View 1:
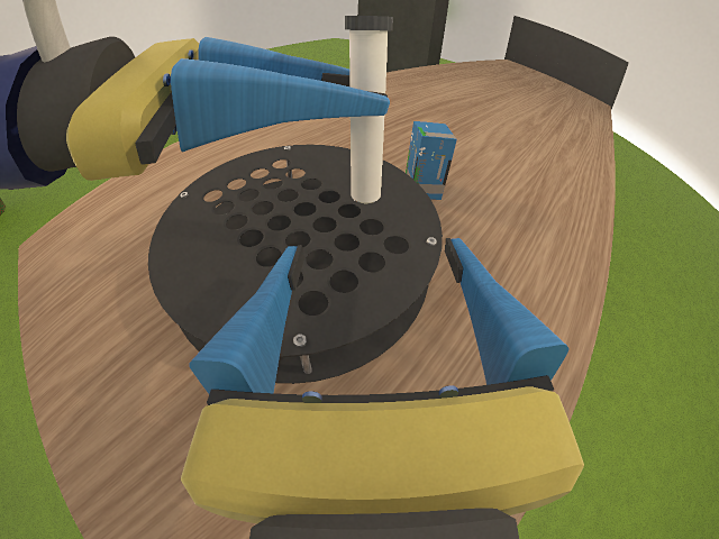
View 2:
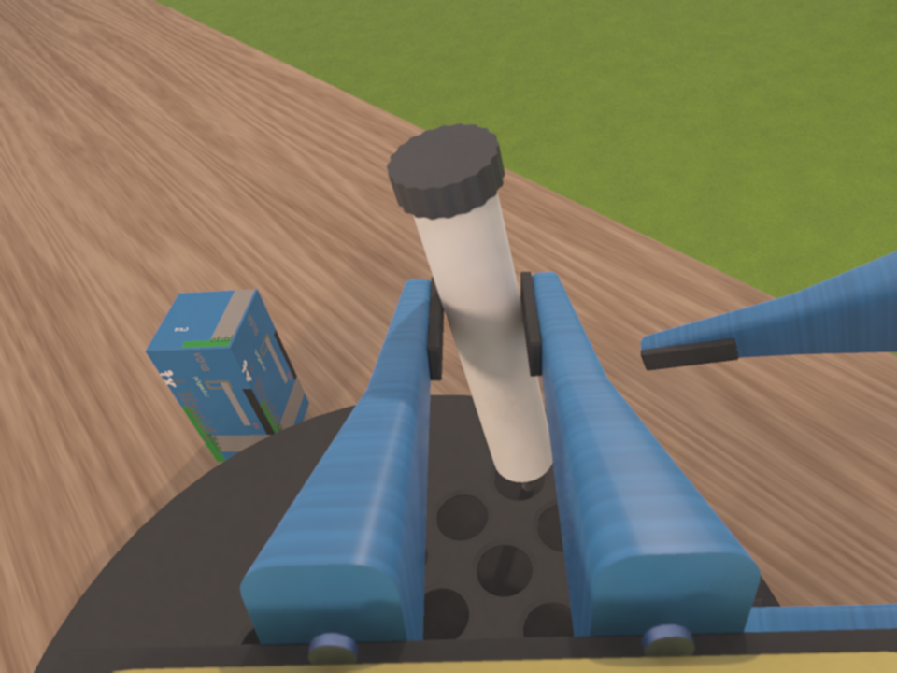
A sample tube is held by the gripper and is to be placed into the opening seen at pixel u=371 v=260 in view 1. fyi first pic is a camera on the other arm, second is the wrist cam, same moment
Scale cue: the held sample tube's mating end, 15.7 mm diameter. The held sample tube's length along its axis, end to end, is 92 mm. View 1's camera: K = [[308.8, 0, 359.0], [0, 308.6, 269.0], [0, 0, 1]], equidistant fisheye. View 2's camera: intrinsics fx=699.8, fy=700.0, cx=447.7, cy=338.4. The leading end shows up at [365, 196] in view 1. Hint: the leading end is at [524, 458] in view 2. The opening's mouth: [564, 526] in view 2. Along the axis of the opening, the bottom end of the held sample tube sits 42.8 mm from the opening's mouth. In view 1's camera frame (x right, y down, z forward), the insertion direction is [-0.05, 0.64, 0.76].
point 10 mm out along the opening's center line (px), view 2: [562, 508]
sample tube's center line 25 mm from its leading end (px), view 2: [508, 398]
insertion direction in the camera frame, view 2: [0.16, 0.71, 0.68]
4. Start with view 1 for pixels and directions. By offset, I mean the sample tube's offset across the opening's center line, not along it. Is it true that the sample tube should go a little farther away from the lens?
No
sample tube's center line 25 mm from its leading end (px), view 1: [366, 154]
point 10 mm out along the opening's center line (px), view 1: [373, 249]
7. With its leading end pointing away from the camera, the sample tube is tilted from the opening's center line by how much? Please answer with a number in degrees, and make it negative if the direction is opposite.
-3
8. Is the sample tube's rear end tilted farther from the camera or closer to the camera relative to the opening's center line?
farther
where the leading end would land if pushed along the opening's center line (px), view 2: [536, 542]
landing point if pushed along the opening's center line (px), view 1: [361, 251]
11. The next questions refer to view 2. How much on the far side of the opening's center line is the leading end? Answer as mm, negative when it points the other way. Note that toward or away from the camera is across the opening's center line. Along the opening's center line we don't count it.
-4.8
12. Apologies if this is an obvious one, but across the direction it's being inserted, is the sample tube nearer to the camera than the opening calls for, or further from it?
nearer
